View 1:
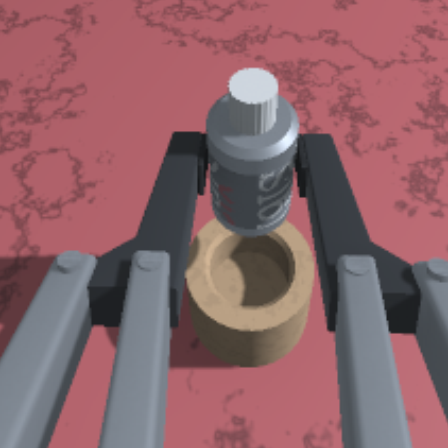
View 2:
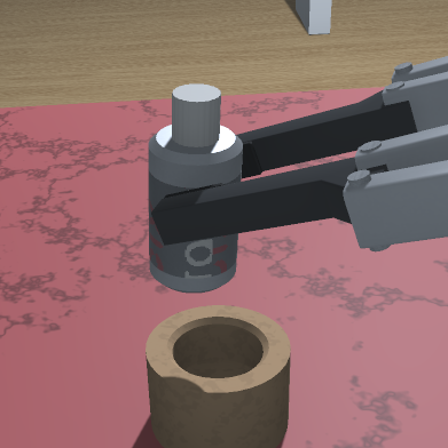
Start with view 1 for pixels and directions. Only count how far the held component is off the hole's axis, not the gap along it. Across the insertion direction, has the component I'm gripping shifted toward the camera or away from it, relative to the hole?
It has shifted away from the camera.
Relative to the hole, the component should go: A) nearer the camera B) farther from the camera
A
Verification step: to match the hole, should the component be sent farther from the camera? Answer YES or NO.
NO
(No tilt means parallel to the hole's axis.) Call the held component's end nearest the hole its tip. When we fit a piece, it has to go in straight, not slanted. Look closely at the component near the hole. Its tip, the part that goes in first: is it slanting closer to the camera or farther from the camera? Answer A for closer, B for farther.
B
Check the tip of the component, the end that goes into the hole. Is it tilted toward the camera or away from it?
Away from it
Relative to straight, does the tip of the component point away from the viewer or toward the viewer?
away
